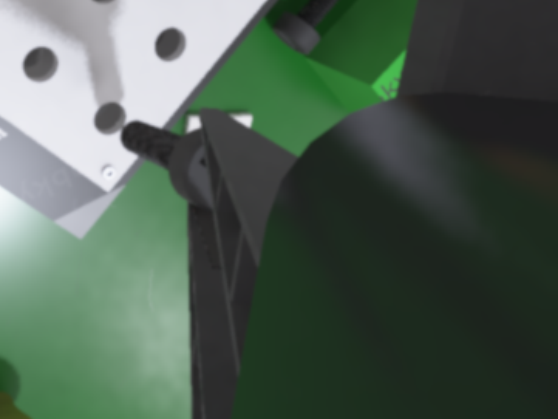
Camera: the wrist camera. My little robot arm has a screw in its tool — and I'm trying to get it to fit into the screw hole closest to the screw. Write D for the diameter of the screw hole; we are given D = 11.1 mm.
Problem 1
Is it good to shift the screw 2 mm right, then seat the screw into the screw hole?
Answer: No. That move goes the wrong way. Swing the screw's rear end 11° down in the image, pivoting on its tip. Move the screw 2 mm left. Then guide it straight in.
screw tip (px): (134, 135)
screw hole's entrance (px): (110, 118)
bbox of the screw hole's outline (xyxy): [93, 102, 126, 135]
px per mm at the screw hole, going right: 3.0
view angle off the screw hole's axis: 29°
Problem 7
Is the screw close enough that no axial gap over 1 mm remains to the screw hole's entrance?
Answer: no
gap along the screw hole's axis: 15 mm
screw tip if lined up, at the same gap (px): (128, 135)
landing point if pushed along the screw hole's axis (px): (115, 118)
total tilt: 11°
